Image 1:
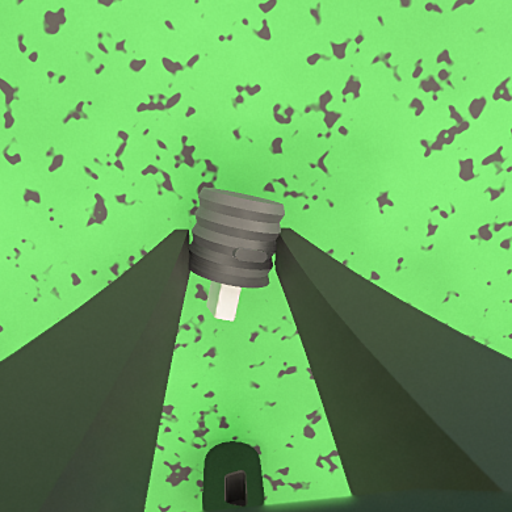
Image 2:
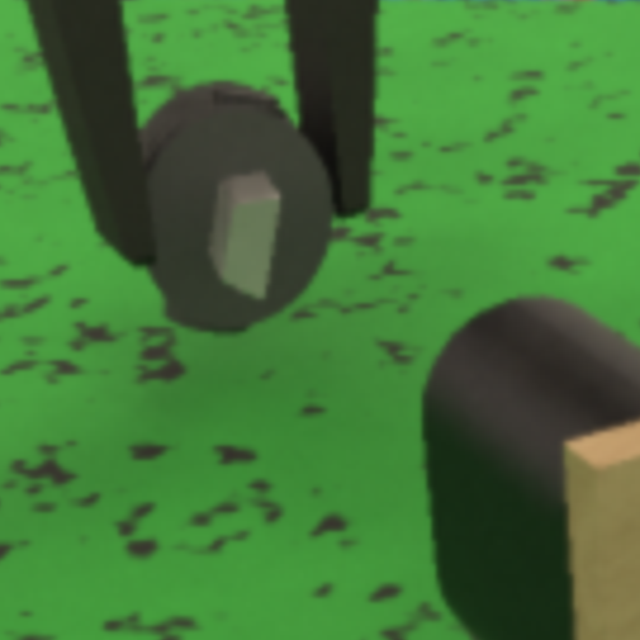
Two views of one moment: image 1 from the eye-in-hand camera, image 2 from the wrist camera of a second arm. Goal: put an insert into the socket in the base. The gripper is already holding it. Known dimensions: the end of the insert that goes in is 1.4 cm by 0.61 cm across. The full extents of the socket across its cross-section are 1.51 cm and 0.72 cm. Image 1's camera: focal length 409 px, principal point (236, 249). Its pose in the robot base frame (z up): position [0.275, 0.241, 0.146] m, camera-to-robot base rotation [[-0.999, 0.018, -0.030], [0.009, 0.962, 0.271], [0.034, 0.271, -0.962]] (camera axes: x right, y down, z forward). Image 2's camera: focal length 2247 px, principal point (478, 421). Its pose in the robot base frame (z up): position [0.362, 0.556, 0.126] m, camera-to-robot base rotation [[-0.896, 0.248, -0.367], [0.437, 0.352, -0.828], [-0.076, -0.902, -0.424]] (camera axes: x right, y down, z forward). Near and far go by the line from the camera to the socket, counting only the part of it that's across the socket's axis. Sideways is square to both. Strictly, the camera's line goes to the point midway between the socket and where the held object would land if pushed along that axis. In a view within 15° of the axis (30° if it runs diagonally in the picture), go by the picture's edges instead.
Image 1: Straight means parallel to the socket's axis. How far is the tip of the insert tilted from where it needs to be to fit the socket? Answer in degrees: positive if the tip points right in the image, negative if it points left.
-12°

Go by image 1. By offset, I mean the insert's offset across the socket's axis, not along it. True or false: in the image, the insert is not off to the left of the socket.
False

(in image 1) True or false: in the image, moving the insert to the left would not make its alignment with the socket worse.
False

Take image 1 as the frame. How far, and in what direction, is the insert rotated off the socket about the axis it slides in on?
17 degrees counterclockwise

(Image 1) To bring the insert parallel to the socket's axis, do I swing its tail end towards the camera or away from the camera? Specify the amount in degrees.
Towards, 5°

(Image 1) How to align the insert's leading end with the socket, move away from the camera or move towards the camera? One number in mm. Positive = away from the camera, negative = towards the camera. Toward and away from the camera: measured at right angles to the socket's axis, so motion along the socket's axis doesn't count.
0

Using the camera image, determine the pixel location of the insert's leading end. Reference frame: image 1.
(219, 312)

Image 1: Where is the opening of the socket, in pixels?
(235, 487)

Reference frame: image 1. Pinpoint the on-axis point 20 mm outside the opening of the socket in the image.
(235, 442)

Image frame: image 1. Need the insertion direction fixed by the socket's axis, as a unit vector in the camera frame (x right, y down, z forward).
[0.01, 0.96, 0.27]

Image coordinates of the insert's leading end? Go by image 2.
(250, 246)

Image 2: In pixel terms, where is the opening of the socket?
(530, 434)

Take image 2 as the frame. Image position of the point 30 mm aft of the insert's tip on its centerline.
(221, 192)

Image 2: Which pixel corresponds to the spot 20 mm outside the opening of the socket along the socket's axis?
(448, 370)

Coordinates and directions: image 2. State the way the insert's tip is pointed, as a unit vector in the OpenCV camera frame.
[0.23, 0.33, -0.92]

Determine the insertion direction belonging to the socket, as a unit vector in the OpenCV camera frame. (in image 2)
[0.44, 0.35, -0.83]

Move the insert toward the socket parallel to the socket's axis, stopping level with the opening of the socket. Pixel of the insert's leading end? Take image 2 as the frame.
(489, 441)

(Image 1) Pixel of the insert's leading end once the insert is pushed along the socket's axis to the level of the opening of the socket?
(222, 489)
